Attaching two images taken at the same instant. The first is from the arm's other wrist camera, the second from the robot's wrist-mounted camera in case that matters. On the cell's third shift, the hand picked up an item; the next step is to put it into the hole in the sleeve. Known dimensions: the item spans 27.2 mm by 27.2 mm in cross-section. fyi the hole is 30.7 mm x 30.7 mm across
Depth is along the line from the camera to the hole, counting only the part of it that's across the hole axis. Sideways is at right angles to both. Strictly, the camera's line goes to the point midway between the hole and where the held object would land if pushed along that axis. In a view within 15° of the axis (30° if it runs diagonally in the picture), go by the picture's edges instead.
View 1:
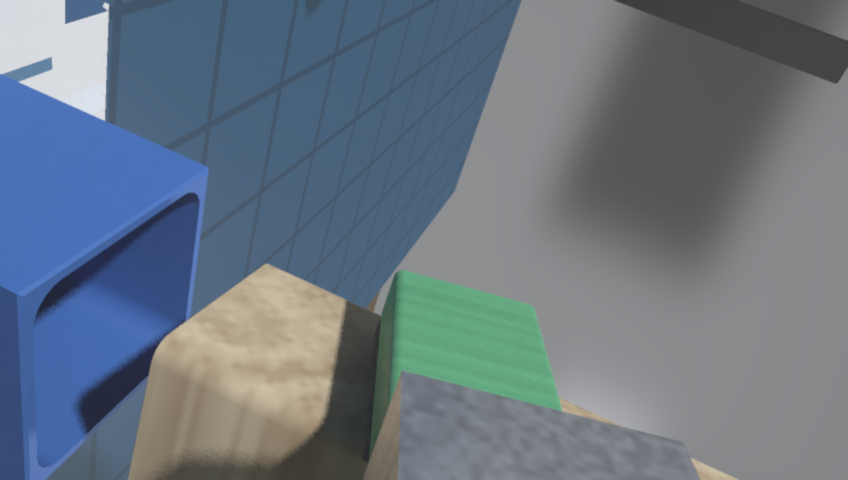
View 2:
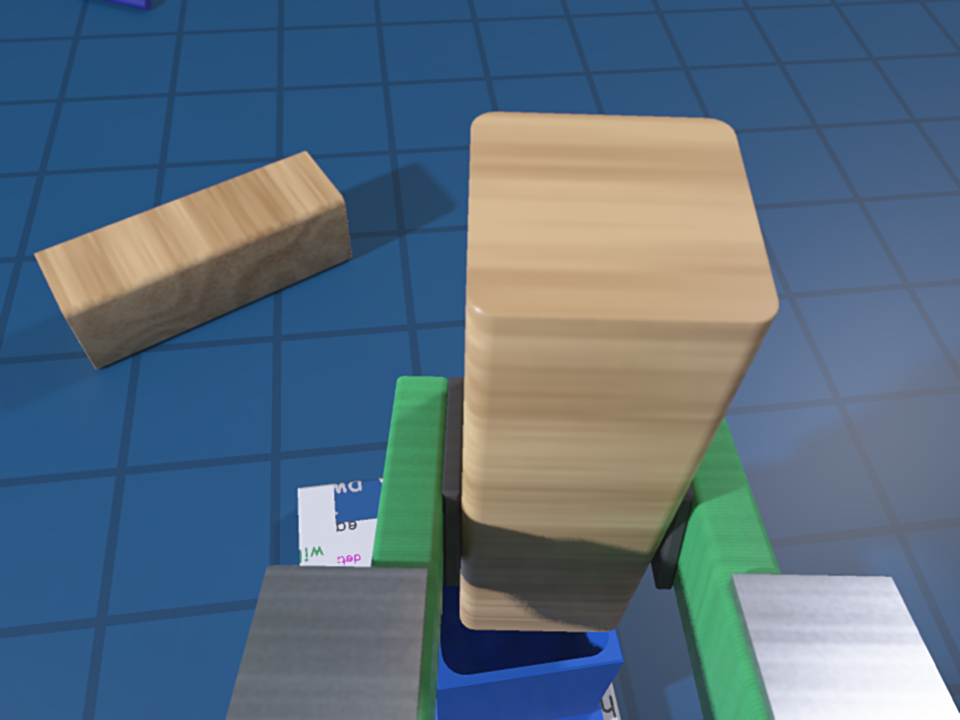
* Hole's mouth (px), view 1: (123, 325)
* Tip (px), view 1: (200, 380)
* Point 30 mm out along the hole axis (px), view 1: (324, 424)
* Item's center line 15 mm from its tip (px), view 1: (300, 429)
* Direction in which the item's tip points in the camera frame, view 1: [-0.91, -0.40, 0.16]
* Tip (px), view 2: (538, 553)
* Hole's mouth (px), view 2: (515, 582)
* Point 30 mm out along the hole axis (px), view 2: (528, 513)
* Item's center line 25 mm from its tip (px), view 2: (551, 489)
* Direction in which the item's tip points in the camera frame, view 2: [-0.03, 0.58, 0.81]
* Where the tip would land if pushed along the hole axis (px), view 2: (532, 579)
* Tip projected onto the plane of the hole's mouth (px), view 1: (123, 342)
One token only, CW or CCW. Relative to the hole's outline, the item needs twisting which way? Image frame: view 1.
CCW
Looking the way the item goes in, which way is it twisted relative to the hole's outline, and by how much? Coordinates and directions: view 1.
Clockwise, 9°
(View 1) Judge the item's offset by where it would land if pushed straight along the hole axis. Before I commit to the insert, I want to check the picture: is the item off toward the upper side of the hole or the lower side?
It's off toward the lower side in the picture.
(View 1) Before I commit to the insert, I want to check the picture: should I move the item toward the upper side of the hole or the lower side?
Move it toward the upper side in the picture.
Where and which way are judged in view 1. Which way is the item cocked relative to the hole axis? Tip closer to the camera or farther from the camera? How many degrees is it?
1° farther
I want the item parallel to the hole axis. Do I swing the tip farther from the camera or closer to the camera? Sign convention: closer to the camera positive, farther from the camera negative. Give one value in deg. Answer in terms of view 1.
1
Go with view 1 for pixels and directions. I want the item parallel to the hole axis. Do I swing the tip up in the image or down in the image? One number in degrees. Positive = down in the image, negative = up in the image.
0
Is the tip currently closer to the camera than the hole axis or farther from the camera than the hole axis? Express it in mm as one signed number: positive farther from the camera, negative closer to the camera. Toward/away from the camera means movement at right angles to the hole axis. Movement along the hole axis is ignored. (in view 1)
2.8
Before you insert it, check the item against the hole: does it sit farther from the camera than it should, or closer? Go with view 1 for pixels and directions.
Farther
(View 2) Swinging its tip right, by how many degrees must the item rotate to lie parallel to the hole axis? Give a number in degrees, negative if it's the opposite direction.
0
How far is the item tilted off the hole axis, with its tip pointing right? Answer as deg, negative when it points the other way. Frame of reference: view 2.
0
